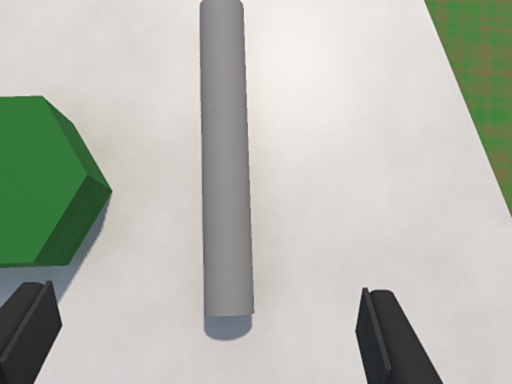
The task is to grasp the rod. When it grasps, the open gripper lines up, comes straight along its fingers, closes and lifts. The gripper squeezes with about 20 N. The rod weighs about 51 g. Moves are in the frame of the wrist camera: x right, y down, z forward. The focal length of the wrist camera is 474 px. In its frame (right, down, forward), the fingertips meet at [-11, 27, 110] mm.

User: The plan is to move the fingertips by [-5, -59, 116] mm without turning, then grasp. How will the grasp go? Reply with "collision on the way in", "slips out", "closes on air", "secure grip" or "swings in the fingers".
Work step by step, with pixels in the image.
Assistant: Open fingertips: [149, 122] and [295, 126]
Their height above the table: 10 mm
Way in: clear.
The fingers overlap it by 21 mm from their tips.
Width at the pads: 22 mm
Once gripped, the pads press on it about 5° from head-on.
Weight: about 51 g
Center of mass: [225, 151]
The pads can hold that.
Answer: secure grip

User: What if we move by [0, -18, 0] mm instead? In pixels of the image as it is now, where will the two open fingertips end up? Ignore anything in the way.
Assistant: [57, 224] and [358, 230]

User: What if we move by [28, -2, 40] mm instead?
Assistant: [198, 268] and [419, 273]
